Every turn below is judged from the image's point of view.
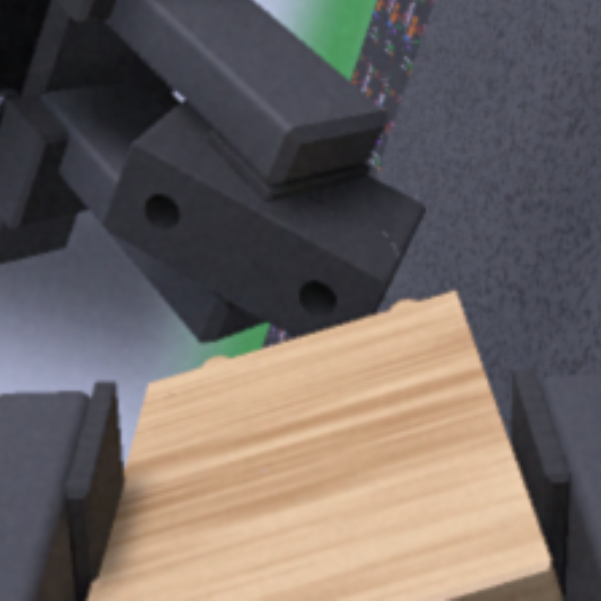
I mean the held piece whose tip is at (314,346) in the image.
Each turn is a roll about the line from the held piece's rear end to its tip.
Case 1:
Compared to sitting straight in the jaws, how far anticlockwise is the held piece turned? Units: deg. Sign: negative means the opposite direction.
16
